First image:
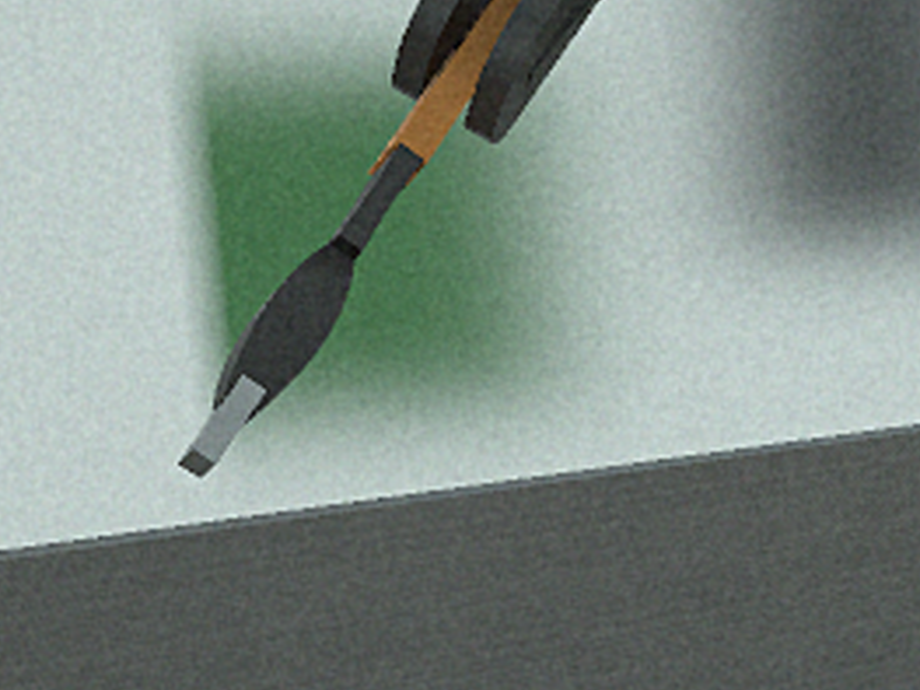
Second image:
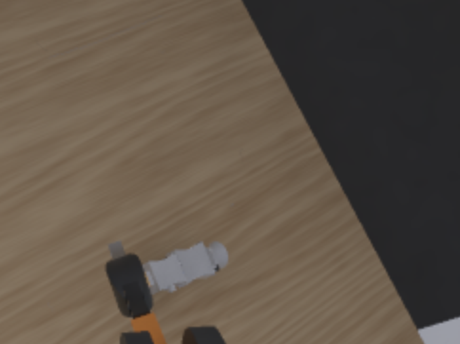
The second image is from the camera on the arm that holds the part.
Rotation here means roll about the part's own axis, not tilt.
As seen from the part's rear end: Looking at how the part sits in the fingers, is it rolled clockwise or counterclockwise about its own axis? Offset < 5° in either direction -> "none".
counterclockwise

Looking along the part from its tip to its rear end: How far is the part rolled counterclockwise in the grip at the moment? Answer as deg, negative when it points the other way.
-15

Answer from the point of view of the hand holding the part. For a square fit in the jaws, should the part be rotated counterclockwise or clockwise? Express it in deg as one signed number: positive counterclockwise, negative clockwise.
-15
